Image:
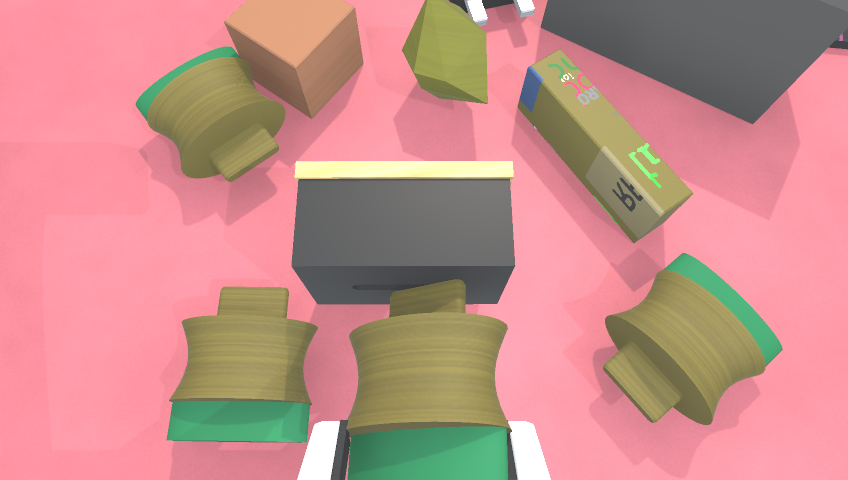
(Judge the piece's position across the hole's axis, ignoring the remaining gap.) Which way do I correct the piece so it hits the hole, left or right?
left
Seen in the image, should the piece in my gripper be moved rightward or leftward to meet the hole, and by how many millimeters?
Leftward, 8.8 mm
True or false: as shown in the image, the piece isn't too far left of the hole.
True
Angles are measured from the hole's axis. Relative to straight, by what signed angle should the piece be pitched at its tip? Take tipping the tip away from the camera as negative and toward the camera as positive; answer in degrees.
+6°
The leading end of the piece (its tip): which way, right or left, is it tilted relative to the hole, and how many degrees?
Right, 2°
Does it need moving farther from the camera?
Yes.
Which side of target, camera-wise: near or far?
Near.
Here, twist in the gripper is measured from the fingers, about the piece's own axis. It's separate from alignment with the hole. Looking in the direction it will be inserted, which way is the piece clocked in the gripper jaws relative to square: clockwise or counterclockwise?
Counterclockwise
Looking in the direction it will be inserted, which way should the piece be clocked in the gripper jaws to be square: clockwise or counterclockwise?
Clockwise
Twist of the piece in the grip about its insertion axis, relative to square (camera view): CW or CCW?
CCW
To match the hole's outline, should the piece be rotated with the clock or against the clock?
with
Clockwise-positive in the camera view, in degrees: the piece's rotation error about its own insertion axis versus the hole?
-32°
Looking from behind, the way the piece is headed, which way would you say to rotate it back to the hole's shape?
Clockwise.
